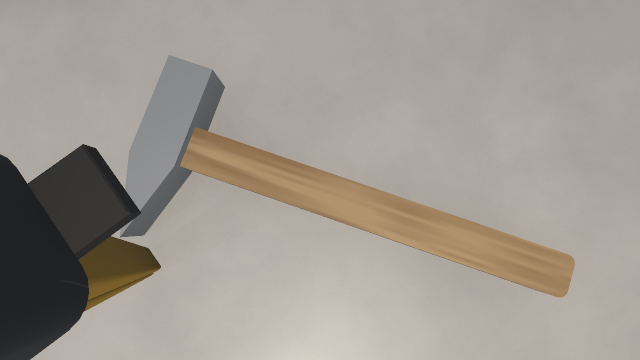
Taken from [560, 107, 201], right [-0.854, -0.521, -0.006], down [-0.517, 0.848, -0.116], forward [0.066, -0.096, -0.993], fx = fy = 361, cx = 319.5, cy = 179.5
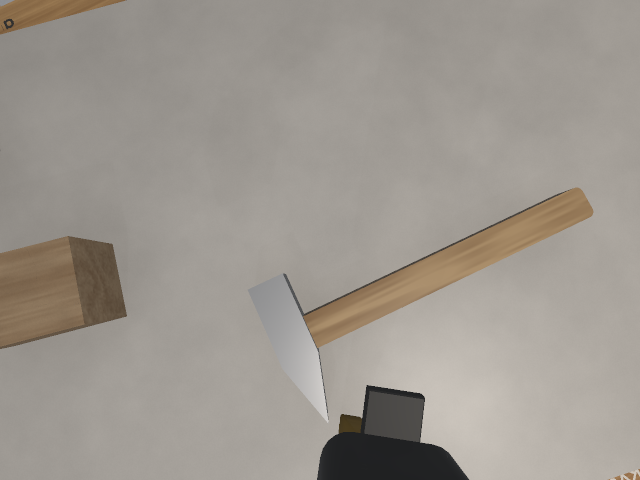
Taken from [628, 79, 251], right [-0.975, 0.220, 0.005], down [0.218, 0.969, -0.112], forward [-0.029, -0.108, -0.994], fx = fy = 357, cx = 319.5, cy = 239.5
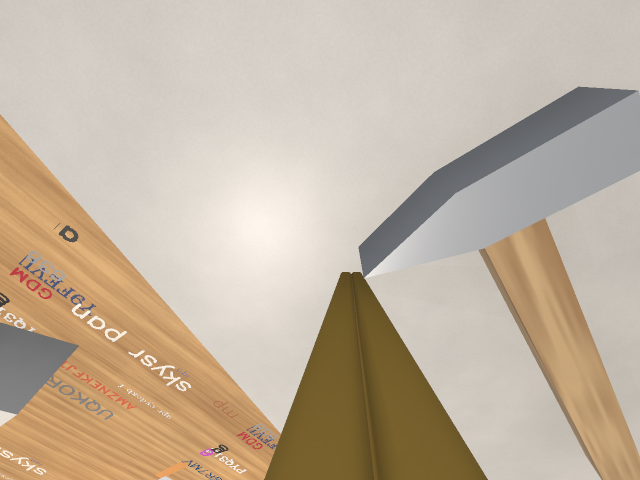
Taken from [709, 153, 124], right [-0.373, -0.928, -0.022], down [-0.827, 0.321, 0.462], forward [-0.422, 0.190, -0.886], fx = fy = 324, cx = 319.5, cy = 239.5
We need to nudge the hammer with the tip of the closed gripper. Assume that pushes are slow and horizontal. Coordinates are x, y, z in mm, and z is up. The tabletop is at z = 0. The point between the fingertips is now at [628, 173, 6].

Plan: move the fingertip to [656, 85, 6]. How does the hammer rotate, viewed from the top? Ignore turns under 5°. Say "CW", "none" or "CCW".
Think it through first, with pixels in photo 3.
The push goes from [350, 282] to [560, 148].
In photo 3, it goes mostly right.
The center of mass is at [510, 216]. Projected to the push's height, it's at [503, 210].
The push's line passes above the center of mass.
Pushing right, above the center of mass, turns it clockwise.
Answer: CW
